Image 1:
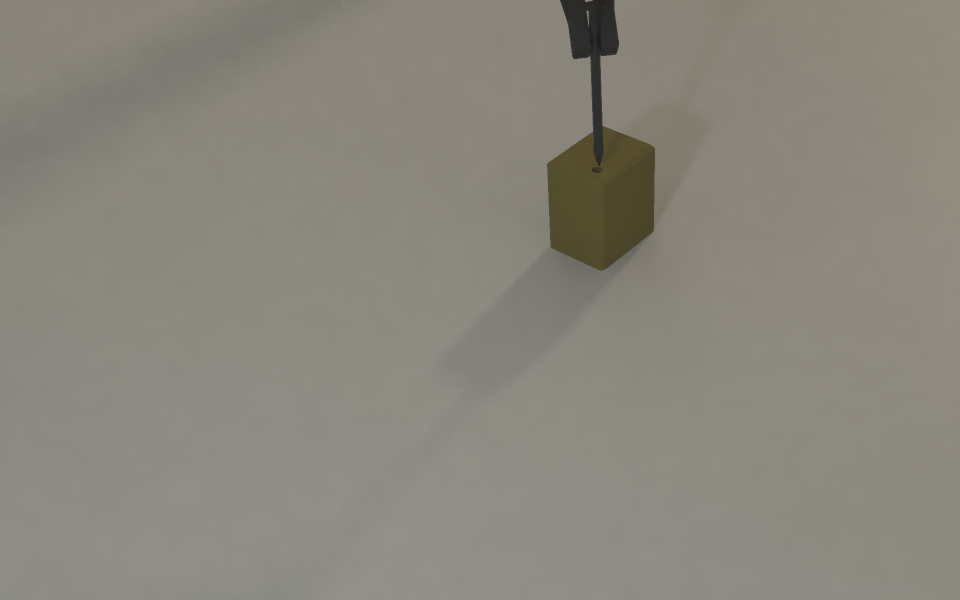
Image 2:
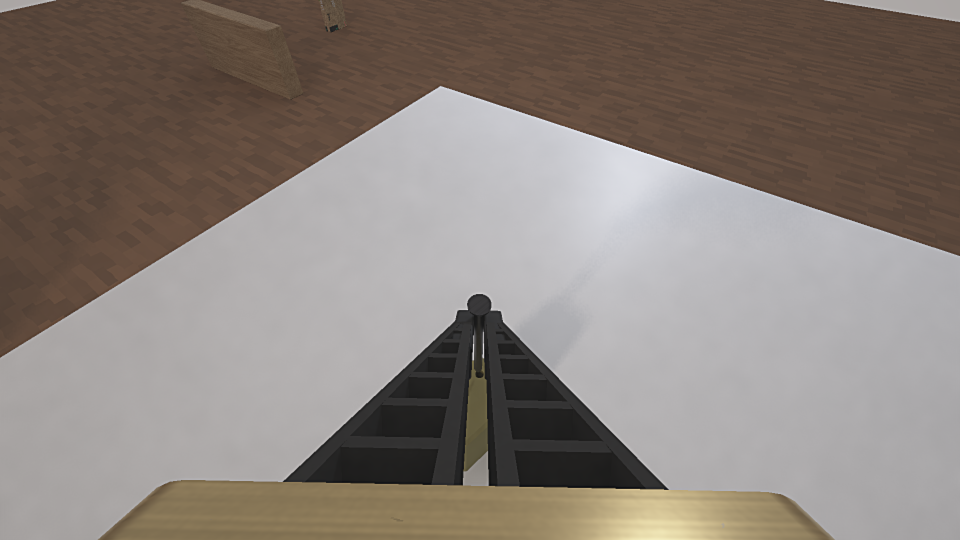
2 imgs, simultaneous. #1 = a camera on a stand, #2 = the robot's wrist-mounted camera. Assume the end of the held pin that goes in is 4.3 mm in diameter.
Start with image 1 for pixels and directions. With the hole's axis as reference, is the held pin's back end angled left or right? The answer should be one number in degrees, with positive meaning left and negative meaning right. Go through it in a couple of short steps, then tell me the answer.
Leading end at (599, 165)
50 mm back along its center line: (595, 60)
If it were straight, that would be at (597, 65)
The difference has a component of 2.1 px left
At about 2.38 px/mm, that's 2.1 / 2.38 = 0.9 mm
Its back end leans asin(0.9 / 50) = 1° that way, so its leading end points right
Answer: 1

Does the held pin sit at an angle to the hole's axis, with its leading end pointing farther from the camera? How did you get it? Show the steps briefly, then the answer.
If it were straight, the held pin would be seen about 57° from end-on
It's seen about 63° from end-on
Its back end leans 63 - 57 = 6° farther from the camera, so its leading end points closer to the camera
Answer: no
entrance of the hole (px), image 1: (597, 169)
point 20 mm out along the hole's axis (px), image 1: (596, 131)
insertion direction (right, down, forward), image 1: [0.07, 0.78, 0.62]
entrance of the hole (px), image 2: (479, 374)
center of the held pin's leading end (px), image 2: (478, 372)
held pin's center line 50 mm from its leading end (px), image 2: (478, 332)
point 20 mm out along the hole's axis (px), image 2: (479, 356)
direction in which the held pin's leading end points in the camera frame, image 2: [-0.01, 0.57, 0.82]
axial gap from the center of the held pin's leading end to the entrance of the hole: 2.1 mm
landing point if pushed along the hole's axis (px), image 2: (477, 373)
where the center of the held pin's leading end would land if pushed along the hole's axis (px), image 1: (599, 169)
